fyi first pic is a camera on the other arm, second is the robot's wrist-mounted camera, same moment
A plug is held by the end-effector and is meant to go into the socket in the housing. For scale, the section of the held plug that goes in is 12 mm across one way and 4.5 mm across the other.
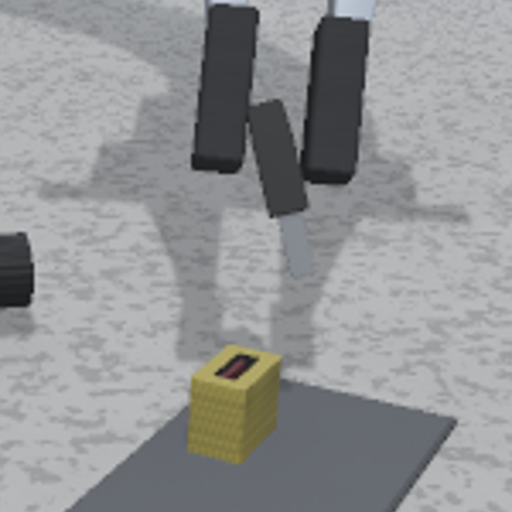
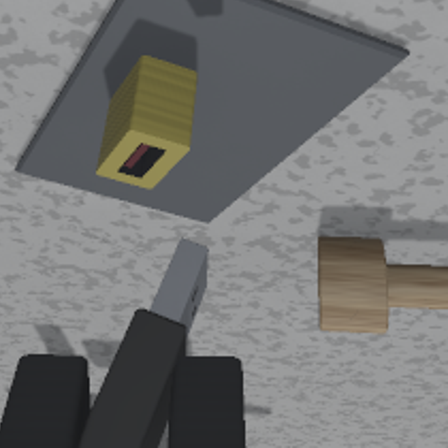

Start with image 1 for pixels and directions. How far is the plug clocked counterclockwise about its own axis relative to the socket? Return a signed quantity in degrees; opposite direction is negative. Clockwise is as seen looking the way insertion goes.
24.8
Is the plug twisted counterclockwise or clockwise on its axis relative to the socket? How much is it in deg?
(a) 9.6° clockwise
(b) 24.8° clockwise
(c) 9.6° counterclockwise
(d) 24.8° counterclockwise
d
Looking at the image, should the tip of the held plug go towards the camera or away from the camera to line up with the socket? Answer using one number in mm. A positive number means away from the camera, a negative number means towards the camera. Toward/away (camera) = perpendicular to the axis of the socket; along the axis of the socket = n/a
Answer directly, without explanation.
-5
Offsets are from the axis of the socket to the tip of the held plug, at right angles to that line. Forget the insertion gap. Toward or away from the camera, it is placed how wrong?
Too far away from the camera
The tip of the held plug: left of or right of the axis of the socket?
Right
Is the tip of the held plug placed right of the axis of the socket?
Yes
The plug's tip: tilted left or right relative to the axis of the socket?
Right
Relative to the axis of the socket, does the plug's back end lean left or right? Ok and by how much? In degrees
16.8° left
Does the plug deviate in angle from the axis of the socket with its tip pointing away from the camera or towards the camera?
Towards
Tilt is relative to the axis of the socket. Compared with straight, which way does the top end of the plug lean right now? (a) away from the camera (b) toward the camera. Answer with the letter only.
a
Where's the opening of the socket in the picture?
[237, 366]
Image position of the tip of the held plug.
[301, 269]
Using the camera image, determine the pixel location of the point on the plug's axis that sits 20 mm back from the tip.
[278, 166]
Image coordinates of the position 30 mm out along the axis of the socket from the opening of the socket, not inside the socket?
[247, 214]
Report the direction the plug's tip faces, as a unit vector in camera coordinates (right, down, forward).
[0.24, 0.95, 0.20]
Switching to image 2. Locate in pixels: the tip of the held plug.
[194, 262]
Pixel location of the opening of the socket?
[141, 161]
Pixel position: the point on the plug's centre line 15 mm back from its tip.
[154, 360]
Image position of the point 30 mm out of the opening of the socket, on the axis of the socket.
[112, 350]
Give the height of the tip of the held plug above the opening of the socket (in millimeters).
18
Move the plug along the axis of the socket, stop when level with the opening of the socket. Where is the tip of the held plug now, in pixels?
[204, 153]
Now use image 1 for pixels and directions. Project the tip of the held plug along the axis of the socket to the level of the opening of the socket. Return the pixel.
[294, 359]
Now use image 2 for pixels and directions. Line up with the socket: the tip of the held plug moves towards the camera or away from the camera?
Away
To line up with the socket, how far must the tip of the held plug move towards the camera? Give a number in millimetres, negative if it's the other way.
-6
